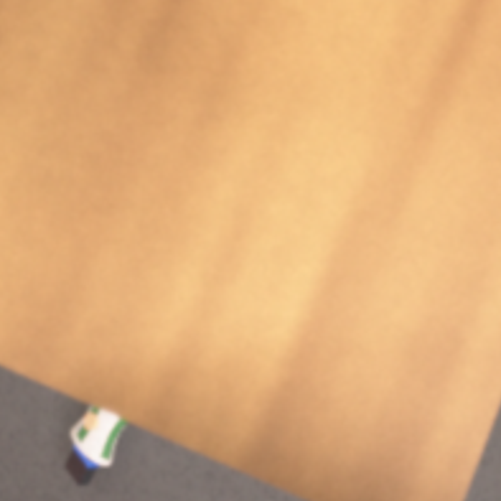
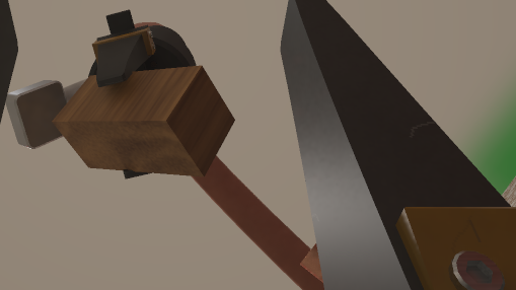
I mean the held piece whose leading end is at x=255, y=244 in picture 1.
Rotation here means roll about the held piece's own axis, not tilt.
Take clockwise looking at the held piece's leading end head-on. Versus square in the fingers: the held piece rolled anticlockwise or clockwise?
Anticlockwise
